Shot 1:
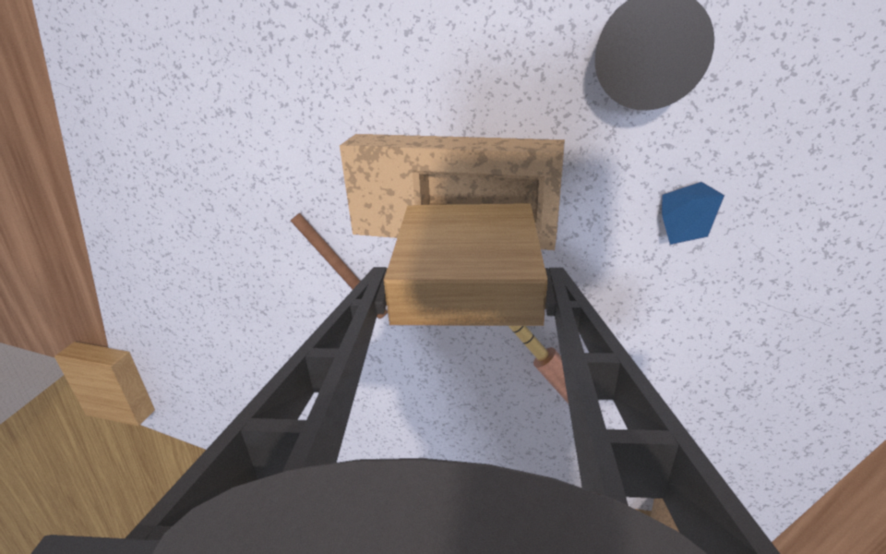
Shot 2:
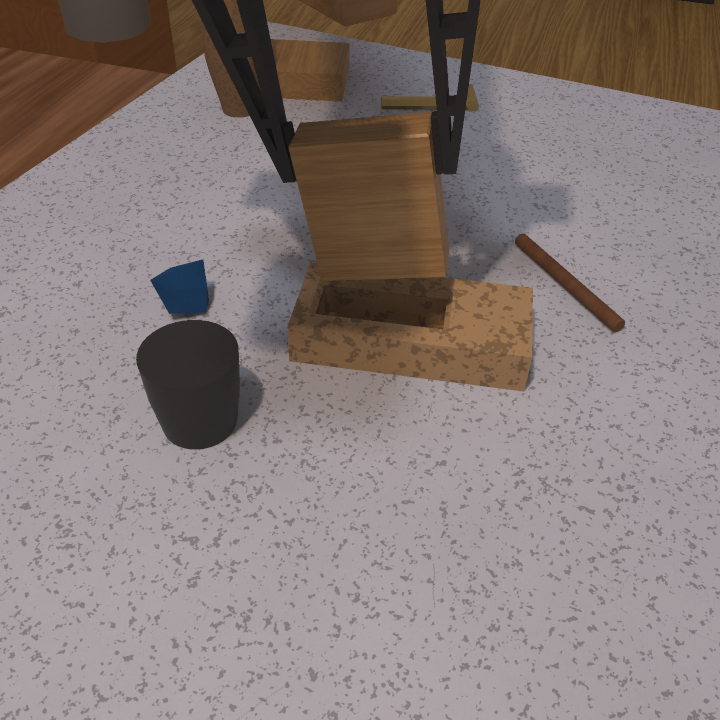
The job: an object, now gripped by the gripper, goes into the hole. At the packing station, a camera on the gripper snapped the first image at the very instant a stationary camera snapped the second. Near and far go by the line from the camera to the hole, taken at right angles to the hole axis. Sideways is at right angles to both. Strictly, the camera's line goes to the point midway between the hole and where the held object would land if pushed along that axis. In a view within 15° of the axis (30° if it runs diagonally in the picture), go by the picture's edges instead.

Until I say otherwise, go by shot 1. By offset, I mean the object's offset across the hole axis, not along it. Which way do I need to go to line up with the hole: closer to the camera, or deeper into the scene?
Closer to the camera.
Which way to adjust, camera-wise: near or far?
Near.
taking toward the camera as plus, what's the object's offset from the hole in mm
-3 mm
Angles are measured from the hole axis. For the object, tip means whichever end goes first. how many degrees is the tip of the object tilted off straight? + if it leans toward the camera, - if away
-5°
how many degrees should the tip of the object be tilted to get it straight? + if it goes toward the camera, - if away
+5°
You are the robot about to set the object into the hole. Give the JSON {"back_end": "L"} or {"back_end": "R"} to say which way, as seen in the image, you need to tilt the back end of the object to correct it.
{"back_end": "L"}
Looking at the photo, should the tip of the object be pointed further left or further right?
It should be pointed further right.
